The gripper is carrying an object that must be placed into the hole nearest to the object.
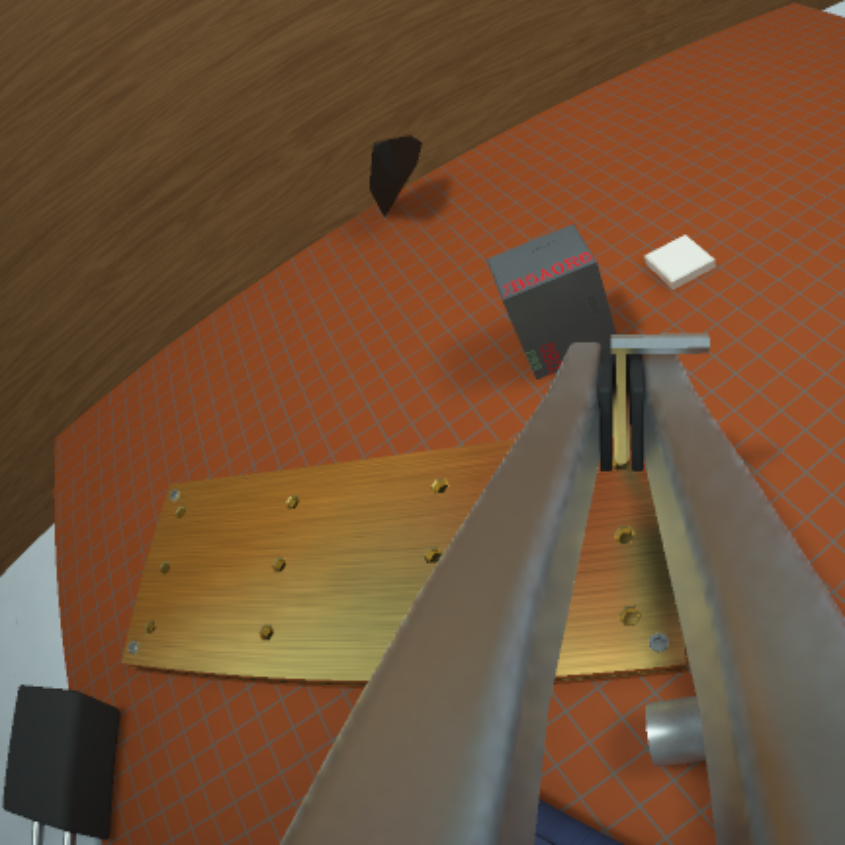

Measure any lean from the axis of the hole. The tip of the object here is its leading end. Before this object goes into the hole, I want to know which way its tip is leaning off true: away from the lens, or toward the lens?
Away from the lens
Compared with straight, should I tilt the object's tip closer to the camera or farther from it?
Closer to the camera.
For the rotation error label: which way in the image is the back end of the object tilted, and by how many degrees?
Right, 8°
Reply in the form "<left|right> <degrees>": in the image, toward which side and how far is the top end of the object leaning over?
right 8
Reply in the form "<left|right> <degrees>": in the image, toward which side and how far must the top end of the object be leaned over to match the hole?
left 8
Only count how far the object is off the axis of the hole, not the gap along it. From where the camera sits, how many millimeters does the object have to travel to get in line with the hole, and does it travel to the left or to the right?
0.8 mm, to the left
